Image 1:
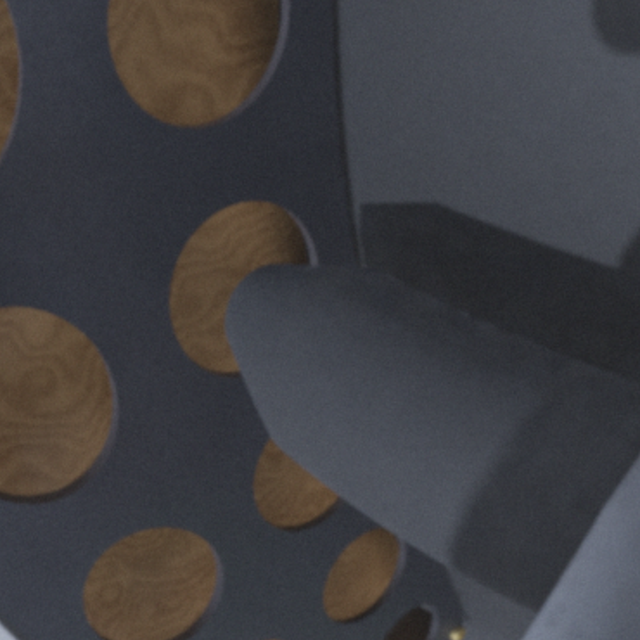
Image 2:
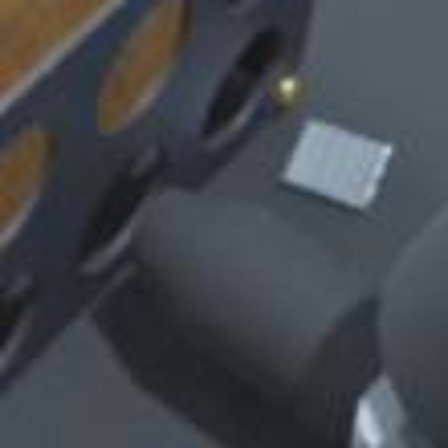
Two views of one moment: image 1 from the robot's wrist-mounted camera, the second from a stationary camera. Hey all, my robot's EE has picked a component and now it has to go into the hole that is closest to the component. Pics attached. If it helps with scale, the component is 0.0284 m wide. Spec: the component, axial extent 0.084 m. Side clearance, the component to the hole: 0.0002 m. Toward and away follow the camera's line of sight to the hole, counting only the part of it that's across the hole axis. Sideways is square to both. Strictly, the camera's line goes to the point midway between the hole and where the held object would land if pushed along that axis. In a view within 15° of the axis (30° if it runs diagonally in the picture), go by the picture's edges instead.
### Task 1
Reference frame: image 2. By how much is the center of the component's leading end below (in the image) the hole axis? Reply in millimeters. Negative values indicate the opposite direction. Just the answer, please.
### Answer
-0.6
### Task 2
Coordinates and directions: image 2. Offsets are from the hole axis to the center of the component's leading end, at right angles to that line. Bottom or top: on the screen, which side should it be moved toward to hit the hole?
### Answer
bottom
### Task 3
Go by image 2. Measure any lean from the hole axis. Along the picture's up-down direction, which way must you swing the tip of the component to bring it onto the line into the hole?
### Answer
Downward
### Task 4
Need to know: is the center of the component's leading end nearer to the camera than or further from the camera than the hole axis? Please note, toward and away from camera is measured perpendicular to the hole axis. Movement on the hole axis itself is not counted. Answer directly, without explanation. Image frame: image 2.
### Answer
nearer
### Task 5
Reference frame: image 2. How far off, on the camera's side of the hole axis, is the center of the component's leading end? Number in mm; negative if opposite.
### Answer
+0.9
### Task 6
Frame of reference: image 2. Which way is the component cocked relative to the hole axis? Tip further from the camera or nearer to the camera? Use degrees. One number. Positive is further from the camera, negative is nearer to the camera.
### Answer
+1
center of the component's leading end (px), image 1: [268, 313]
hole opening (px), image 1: [249, 292]
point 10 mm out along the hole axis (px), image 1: [287, 320]
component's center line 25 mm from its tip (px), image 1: [390, 397]
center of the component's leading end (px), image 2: [152, 222]
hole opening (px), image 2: [123, 208]
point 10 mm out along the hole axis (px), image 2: [165, 235]
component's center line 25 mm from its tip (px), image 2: [258, 294]
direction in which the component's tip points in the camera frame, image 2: [-0.76, -0.50, 0.42]
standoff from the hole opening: 6.7 mm
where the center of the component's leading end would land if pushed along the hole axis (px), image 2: [123, 204]
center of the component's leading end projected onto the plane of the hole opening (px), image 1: [244, 295]
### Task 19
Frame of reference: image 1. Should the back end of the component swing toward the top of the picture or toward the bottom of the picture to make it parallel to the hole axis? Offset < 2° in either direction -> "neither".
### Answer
neither
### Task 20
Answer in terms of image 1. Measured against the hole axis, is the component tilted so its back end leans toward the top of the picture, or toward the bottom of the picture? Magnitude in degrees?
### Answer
1° down
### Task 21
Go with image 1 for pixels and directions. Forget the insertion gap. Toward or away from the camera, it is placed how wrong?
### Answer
Too much toward the camera
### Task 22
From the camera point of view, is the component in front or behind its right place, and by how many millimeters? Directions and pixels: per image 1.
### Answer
In front, 0.6 mm
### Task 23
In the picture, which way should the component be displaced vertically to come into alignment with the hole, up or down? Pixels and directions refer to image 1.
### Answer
Up
